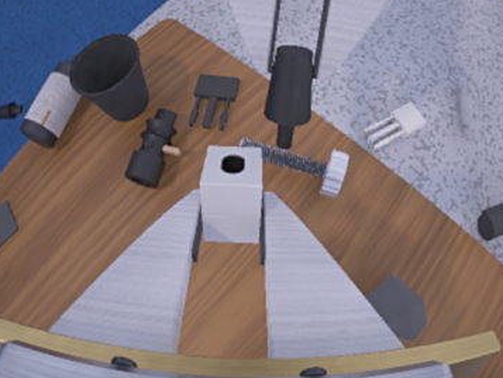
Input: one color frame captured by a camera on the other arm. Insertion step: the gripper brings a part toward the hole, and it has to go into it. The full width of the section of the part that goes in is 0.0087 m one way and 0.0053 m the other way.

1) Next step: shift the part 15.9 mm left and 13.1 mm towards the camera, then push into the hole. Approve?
No. Tilt the part's back end 3° away from the camera, pivoting on its tip. Twist it 4° counterclockwise, as seen from its back end. Then make that move, and slide it straight in.
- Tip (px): (284, 143)
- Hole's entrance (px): (233, 163)
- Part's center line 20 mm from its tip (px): (290, 88)
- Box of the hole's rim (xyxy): [222, 155, 243, 173]
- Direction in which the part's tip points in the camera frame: [-0.07, 0.80, 0.59]
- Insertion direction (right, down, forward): [-0.06, 0.83, 0.56]
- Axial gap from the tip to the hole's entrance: 1.0 mm
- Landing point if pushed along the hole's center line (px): (283, 145)
